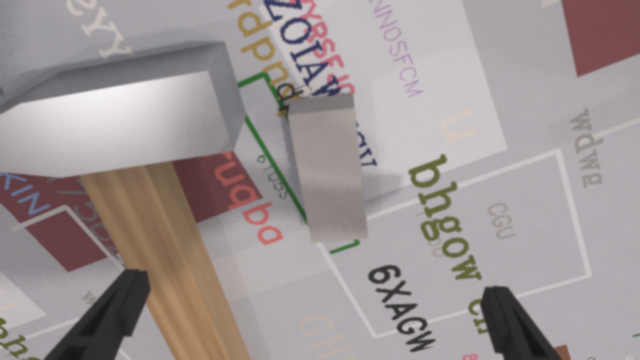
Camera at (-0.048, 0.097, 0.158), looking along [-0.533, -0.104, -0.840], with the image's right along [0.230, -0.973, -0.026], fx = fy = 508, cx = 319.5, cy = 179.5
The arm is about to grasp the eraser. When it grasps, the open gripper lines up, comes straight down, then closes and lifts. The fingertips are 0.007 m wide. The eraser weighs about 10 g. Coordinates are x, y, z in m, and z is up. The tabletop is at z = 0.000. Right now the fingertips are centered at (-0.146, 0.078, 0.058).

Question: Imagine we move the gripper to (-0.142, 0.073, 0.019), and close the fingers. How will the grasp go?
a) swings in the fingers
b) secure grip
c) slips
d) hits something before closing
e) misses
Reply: e
